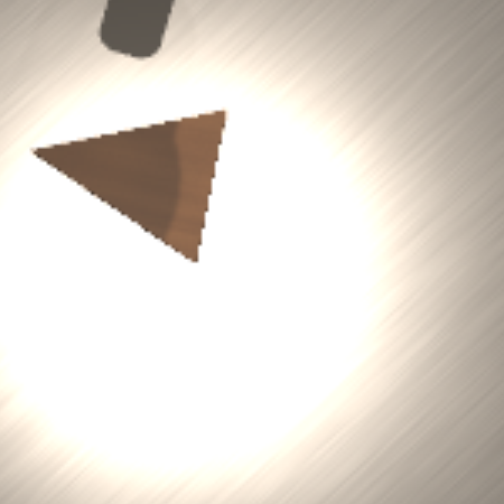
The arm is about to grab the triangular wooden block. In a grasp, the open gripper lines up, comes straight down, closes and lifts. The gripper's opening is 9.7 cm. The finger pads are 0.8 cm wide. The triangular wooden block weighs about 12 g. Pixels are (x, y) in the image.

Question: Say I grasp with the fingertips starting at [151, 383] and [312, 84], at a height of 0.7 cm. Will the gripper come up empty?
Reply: Yes
